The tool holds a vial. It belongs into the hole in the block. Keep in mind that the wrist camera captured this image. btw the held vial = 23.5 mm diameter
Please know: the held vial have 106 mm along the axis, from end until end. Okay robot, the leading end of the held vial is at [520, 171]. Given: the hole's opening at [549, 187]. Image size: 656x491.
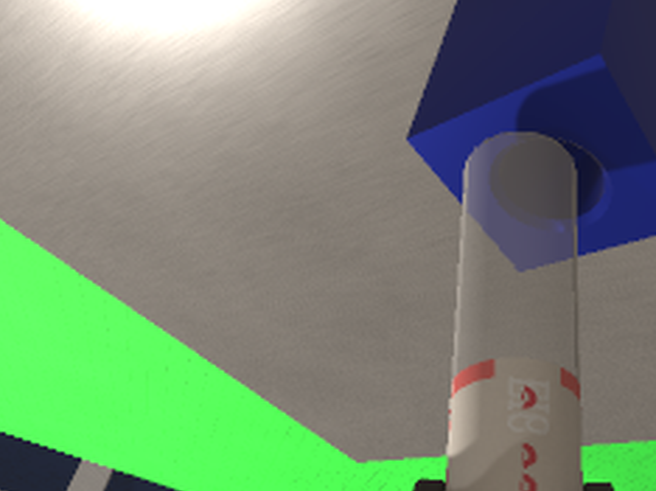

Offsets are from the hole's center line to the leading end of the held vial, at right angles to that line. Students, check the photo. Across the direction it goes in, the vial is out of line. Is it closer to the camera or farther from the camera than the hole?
Closer
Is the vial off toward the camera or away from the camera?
toward the camera
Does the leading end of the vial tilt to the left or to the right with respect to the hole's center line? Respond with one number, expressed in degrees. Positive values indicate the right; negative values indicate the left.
-11
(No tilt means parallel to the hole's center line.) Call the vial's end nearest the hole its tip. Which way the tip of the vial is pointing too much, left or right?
It points too much to the left.
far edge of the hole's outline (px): [539, 223]
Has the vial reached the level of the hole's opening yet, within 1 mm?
no
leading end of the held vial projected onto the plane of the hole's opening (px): [526, 147]
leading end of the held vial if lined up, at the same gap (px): [544, 211]
